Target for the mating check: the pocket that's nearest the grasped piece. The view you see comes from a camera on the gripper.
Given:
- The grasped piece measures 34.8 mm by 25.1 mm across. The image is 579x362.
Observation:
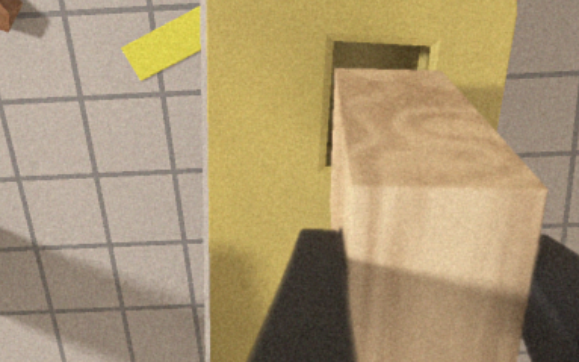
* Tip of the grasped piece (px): [383, 139]
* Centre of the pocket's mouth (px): [376, 109]
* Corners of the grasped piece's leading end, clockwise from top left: [335, 68], [441, 70], [427, 204], [330, 202]
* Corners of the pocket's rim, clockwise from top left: [333, 41], [432, 46], [416, 172], [325, 167]
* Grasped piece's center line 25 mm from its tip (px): [395, 177]
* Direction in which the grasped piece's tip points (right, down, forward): [0.01, -0.38, 0.93]
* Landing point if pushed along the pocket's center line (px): [375, 116]
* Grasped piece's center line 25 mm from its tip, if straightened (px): [395, 177]

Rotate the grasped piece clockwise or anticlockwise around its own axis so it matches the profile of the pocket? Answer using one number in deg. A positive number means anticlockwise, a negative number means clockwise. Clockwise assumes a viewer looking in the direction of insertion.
-1.8

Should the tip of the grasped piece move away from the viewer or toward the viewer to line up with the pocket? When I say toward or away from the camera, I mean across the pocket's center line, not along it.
Toward

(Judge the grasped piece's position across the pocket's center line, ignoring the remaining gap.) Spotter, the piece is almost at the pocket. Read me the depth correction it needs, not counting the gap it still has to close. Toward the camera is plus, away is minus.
+1.7 mm

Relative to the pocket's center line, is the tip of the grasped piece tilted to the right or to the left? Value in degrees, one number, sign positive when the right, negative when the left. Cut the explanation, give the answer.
0.0
